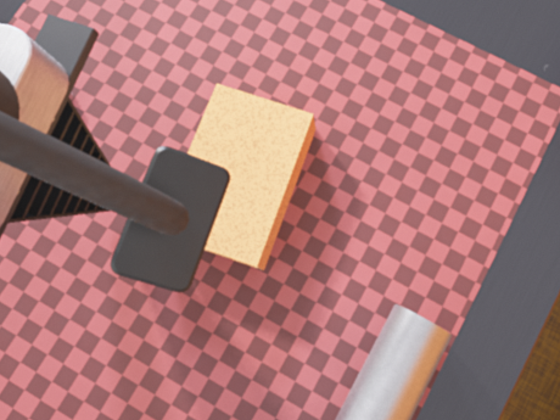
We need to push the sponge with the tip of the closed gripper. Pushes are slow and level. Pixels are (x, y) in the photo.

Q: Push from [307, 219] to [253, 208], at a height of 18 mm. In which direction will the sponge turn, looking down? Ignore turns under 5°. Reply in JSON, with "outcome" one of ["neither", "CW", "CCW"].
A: {"outcome": "CW"}
